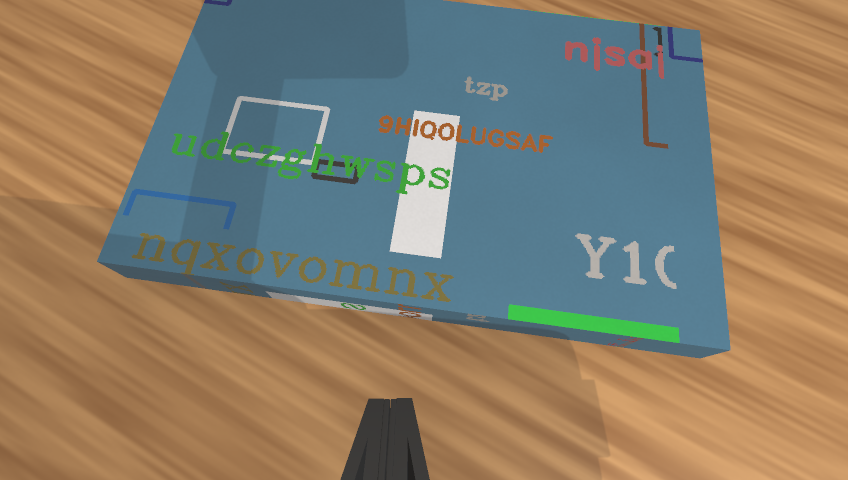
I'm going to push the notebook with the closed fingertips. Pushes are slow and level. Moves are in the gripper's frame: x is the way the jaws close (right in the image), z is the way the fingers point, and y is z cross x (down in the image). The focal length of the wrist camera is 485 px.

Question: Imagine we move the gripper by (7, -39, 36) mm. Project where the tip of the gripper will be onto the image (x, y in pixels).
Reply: (418, 211)

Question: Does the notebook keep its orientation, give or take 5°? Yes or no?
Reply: Yes

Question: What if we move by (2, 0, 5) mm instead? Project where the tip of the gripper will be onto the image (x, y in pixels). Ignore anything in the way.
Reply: (400, 413)
